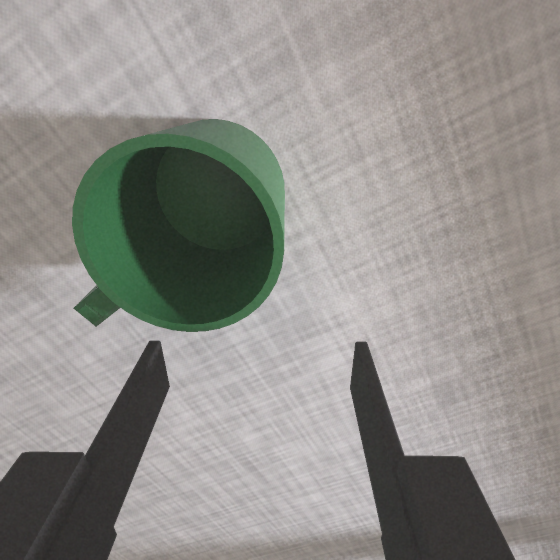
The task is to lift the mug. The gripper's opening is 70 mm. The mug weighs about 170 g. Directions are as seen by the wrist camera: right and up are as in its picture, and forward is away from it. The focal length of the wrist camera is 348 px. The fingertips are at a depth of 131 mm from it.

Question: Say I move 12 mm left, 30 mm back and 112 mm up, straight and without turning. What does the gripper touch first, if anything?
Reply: The mug
